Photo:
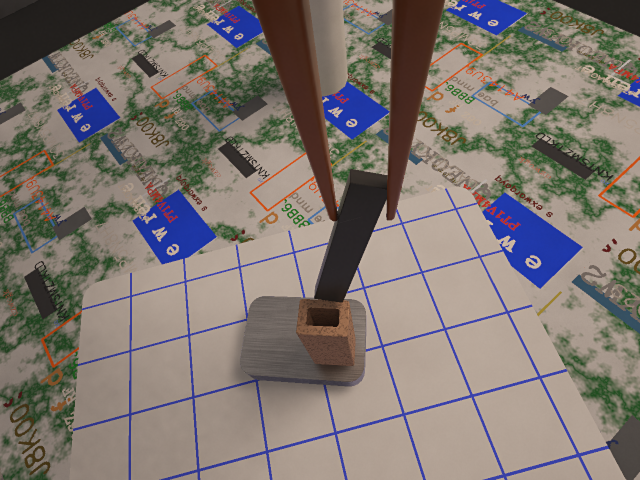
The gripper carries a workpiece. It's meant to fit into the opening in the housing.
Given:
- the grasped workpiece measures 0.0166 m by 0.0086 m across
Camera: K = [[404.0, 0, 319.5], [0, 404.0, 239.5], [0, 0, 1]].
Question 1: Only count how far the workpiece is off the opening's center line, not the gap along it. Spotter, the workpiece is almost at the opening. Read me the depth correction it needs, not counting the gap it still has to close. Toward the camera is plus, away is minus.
+9.7 mm
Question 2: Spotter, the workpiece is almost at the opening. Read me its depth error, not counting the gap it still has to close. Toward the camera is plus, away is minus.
-9.7 mm
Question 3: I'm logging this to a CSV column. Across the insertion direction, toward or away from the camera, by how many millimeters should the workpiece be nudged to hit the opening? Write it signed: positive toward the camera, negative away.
9.7
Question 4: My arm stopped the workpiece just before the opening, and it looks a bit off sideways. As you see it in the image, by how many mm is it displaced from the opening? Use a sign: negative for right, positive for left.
-7.1 mm
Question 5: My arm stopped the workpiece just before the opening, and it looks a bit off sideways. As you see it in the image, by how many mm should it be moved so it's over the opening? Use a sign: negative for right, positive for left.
+7.1 mm
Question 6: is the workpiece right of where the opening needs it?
yes
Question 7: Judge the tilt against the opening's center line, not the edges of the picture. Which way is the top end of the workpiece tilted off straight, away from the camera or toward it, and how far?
Away from the camera, 4.7 degrees
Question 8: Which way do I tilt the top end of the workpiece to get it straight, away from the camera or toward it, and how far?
Toward the camera, 4.7 degrees
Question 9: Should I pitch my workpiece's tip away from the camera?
Yes.
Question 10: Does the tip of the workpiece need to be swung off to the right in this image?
Yes.
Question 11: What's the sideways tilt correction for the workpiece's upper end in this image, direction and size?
Left, 18.9°
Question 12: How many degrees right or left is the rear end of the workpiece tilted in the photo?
18.9° right.
